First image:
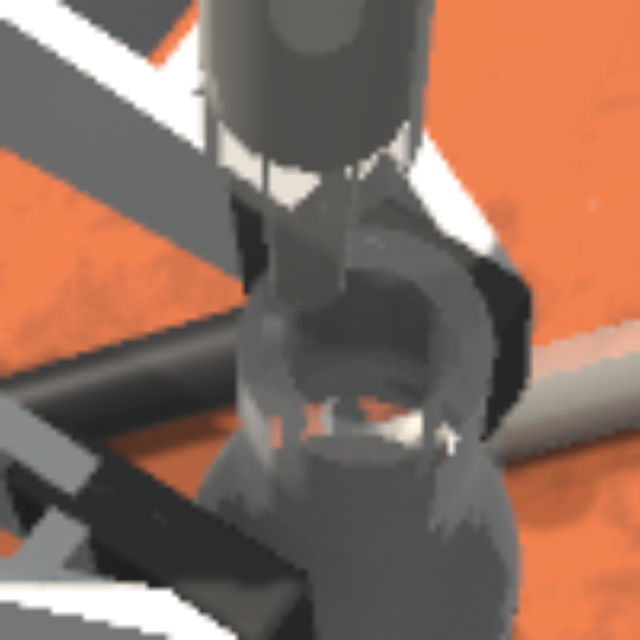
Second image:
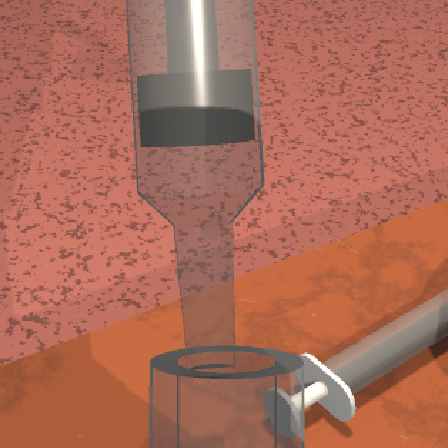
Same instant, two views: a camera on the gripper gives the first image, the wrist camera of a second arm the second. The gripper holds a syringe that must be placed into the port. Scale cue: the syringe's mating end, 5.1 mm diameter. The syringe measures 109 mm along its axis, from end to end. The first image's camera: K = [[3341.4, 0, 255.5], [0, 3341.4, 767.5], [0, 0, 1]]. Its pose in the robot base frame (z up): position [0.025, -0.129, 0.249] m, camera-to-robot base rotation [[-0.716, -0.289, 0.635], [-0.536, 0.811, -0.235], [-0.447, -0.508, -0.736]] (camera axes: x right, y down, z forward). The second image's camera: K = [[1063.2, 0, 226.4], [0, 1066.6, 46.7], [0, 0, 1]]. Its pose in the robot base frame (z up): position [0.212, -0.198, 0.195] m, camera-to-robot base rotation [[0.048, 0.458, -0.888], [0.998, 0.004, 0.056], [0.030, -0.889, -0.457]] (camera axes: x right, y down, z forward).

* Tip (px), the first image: x=307, y=277
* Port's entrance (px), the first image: x=365, y=344
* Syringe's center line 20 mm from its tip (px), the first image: x=313, y=74
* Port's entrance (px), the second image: x=226, y=361
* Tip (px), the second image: x=211, y=369
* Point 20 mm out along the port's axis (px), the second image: x=226, y=135
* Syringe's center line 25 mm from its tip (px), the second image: x=194, y=74
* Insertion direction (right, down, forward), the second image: [0.00, 1.00, -0.08]
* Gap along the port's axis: 0.3 mm
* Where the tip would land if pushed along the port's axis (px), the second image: x=211, y=373
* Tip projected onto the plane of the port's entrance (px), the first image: x=307, y=279

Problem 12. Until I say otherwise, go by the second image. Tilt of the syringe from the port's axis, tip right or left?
Right

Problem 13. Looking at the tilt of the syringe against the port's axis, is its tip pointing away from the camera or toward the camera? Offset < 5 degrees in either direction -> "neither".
neither

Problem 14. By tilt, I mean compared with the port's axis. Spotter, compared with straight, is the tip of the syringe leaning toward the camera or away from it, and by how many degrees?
Away from the camera, 2°

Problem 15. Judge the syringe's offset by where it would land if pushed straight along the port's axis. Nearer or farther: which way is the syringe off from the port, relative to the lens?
Nearer
